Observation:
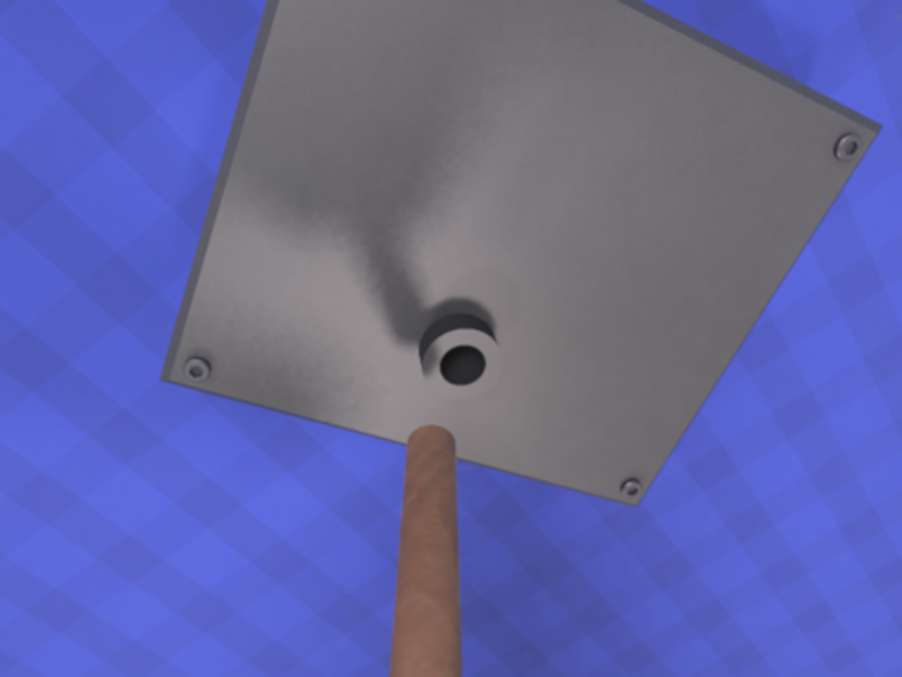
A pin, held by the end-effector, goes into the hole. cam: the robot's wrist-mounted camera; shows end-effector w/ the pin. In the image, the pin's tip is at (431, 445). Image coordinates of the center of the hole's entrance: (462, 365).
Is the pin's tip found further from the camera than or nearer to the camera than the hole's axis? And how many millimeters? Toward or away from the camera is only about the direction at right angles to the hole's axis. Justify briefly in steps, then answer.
Tip at (431, 445), hole at (462, 365)
Gap along the axis ≈ 14.5 mm
Pushed straight in, it lands at (422, 395)
Its miss has a component of 19.6 px further from the camera
Scale that way ≈ 5.02 px/mm
Offset = 19.6 / 5.02 = 3.9 mm
Answer: Further, 3.9 mm
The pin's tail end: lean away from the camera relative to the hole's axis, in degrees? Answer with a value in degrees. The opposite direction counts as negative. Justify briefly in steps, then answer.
Tip at (431, 445)
30 mm back along its center line: (427, 597)
If it were straight, that would be at (460, 596)
The difference has a component of 5.2 px nearer to the camera
At about 6.16 px/mm, that's 5.2 / 6.16 = 0.8 mm
Its tail end leans asin(0.8 / 30) = 2° that way, so its tip points further from the camera
Answer: -2
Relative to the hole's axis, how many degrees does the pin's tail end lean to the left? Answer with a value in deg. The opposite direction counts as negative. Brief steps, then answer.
Tip at (431, 445)
30 mm back along its center line: (427, 597)
If it were straight, that would be at (460, 596)
The difference has a component of 31.5 px to the left
At about 8.63 px/mm, that's 31.5 / 8.63 = 3.7 mm
Its tail end leans asin(3.7 / 30) = 7° that way, so its tip points to the right
Answer: 7
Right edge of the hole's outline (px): (485, 359)
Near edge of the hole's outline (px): (458, 345)
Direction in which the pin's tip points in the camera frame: [-0.01, -0.46, 0.89]
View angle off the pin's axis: 36 deg
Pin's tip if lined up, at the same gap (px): (477, 412)
